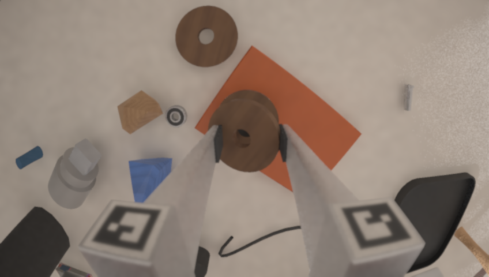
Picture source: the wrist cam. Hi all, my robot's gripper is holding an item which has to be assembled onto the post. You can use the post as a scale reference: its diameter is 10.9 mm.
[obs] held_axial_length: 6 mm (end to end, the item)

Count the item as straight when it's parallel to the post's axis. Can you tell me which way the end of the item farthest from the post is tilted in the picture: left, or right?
Left
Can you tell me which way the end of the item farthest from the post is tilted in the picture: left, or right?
Left
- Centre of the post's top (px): [246, 128]
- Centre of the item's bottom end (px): [245, 135]
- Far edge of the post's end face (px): [246, 137]
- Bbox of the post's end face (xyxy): [237, 120, 255, 137]
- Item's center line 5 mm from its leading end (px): [241, 138]
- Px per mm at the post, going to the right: 1.6
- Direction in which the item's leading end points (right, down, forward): [0.36, -0.36, 0.86]
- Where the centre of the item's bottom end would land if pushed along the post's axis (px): [245, 131]
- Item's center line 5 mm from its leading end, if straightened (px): [245, 137]
